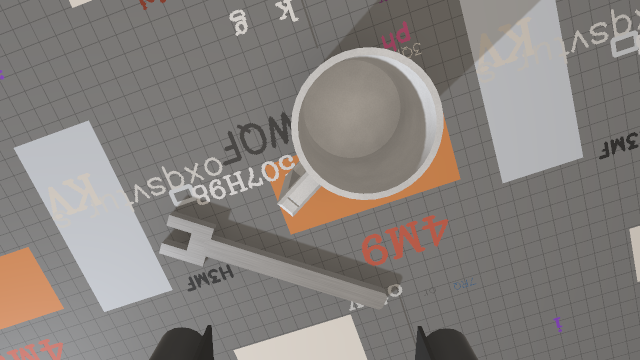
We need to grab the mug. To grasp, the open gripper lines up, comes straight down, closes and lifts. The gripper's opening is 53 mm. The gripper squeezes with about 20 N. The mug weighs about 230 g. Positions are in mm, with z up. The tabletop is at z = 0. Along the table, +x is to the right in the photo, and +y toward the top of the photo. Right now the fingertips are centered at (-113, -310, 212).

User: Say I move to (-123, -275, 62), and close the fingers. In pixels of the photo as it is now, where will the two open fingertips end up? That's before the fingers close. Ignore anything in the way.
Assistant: (255, 135) and (343, 136)

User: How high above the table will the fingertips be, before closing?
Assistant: 62 mm

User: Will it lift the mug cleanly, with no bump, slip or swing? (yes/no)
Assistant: yes
